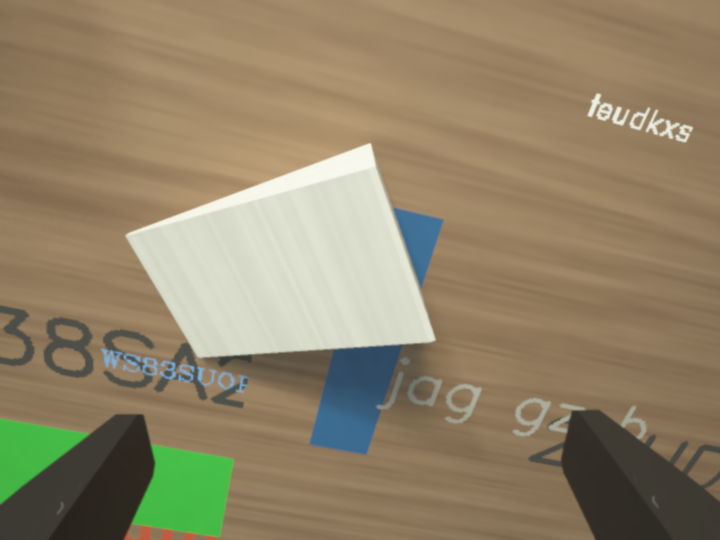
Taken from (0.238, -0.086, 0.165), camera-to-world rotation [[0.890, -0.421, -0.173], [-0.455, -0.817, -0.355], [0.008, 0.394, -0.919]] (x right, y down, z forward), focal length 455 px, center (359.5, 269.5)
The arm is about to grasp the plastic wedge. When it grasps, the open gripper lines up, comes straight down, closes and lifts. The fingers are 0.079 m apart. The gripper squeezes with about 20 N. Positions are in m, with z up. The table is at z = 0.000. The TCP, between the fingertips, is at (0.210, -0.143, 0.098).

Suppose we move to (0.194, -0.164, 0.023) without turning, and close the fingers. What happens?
It slips out of the fingers as they lift.

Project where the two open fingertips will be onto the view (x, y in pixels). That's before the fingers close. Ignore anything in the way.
(237, 342) and (454, 340)
